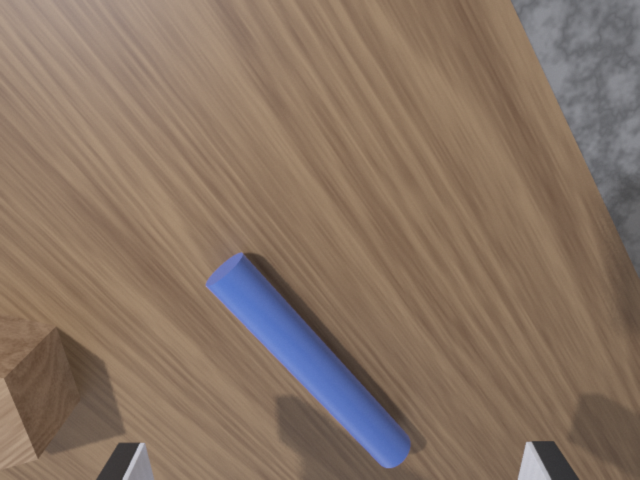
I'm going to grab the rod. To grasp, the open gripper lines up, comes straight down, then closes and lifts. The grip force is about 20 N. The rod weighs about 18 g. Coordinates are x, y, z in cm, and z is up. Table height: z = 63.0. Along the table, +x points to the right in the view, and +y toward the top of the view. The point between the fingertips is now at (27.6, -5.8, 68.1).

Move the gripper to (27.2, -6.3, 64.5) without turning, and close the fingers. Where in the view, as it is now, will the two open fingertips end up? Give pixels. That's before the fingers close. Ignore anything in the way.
(182, 390) and (463, 389)

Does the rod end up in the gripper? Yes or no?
No
